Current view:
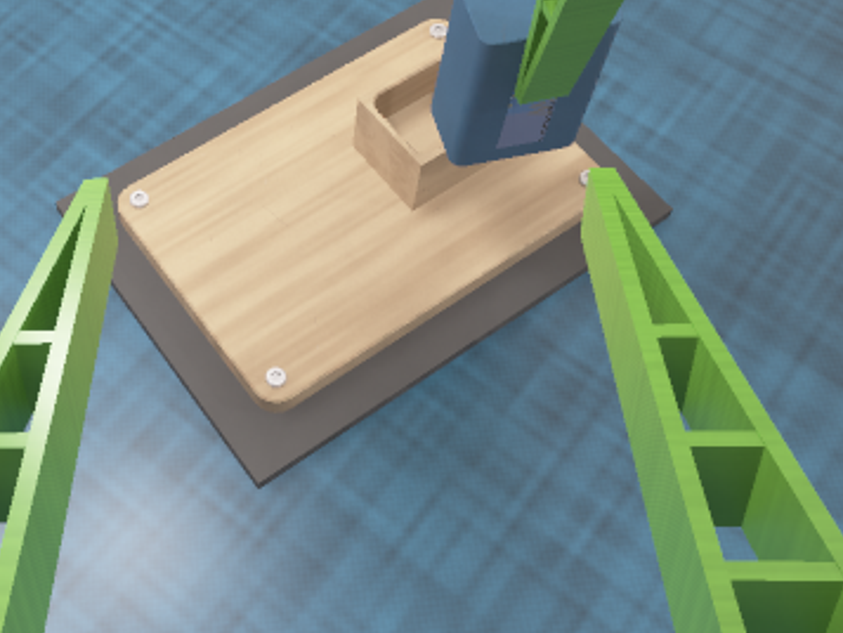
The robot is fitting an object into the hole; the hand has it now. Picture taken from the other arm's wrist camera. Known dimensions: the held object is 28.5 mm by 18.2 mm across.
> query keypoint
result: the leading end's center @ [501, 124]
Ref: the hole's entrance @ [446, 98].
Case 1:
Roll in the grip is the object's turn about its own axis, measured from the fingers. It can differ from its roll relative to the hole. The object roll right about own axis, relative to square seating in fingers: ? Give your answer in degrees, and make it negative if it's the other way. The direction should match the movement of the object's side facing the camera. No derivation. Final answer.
-1

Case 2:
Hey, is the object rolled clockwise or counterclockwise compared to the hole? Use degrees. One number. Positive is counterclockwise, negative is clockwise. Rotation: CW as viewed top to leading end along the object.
-22

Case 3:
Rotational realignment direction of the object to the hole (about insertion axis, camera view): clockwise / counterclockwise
counterclockwise

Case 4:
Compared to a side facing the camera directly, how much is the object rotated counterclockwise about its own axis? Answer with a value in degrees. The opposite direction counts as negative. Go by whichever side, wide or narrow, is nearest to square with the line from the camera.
32

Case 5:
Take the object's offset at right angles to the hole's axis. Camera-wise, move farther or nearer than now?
Farther

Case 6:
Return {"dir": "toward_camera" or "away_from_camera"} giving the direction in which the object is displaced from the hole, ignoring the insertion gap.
{"dir": "toward_camera"}

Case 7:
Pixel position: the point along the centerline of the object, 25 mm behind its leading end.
[523, 51]

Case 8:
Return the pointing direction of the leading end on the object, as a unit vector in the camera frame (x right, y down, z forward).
[0.01, 0.53, 0.85]

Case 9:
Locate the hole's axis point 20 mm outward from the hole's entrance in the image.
[457, 42]

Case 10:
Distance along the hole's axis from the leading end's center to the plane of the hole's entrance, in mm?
10.8 mm

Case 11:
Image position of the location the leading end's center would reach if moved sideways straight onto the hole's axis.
[452, 68]

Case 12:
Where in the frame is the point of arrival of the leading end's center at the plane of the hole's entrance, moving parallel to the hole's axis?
[493, 152]
